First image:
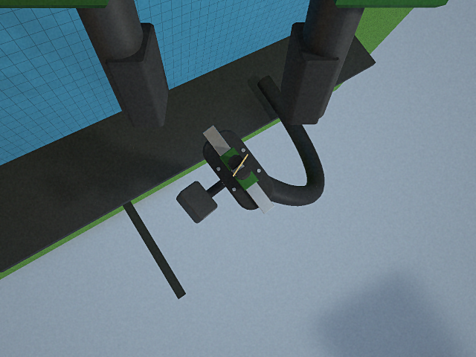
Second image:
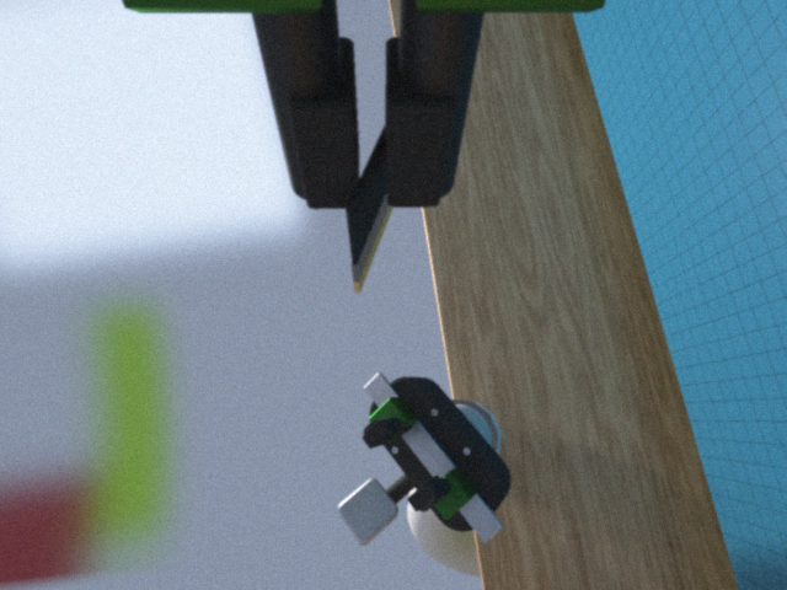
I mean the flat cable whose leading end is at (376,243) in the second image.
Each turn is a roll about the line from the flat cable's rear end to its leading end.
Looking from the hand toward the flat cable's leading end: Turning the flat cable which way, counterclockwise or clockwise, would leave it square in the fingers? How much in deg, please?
19 degrees counterclockwise
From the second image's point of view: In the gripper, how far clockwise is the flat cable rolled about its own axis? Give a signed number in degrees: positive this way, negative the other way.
+19
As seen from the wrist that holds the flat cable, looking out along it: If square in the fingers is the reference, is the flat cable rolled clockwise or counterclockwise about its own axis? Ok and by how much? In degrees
19 degrees clockwise
